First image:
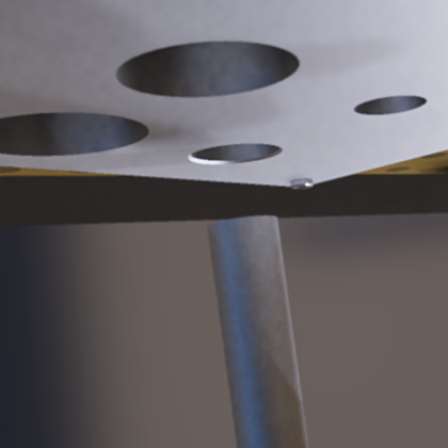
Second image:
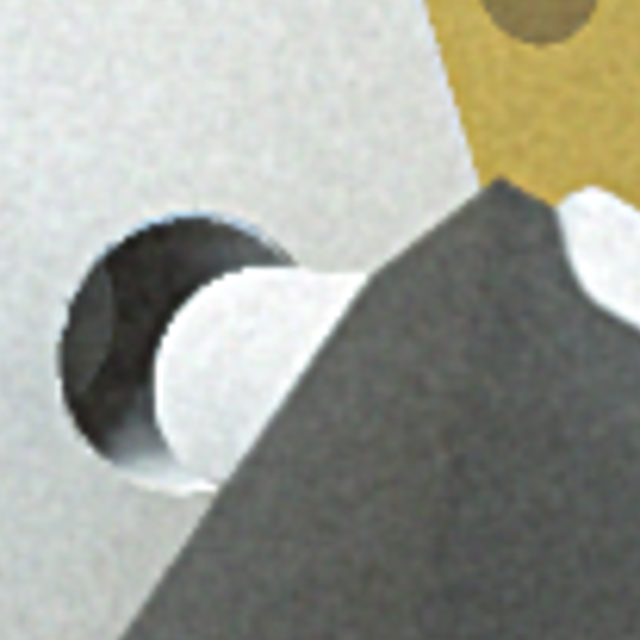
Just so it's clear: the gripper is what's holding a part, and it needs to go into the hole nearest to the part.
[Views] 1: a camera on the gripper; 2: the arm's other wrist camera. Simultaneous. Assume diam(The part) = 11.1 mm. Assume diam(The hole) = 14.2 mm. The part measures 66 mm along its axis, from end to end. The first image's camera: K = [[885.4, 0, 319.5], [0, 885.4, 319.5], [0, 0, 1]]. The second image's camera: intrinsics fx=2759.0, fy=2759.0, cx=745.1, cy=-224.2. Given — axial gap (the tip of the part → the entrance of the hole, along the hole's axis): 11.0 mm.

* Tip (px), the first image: (242, 222)
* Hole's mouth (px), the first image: (235, 154)
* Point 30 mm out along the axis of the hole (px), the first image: (254, 342)
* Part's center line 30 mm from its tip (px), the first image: (267, 410)
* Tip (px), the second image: (260, 380)
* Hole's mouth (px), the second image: (190, 350)
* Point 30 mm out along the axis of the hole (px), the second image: (431, 391)
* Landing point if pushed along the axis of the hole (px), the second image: (182, 366)
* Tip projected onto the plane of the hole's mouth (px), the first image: (235, 153)
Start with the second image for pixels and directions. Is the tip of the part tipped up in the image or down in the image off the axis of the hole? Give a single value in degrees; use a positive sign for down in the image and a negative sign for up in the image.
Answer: 1
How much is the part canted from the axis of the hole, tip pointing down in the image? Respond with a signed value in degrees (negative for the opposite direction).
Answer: 1
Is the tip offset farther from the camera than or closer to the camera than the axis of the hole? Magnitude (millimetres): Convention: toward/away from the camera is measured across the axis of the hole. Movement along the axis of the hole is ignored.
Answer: 0 mm
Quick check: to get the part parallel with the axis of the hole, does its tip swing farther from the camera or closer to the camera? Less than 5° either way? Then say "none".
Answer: none
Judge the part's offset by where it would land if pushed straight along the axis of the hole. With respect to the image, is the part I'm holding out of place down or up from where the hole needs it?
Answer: down
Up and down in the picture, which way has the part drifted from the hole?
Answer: Down
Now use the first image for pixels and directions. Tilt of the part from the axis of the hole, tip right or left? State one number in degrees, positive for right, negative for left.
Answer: -2
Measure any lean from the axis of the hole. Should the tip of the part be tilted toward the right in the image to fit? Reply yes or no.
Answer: yes
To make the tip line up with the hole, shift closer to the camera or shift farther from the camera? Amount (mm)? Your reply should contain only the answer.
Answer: Farther, 1 mm
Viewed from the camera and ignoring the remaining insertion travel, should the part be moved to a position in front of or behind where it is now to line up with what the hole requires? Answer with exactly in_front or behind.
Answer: behind
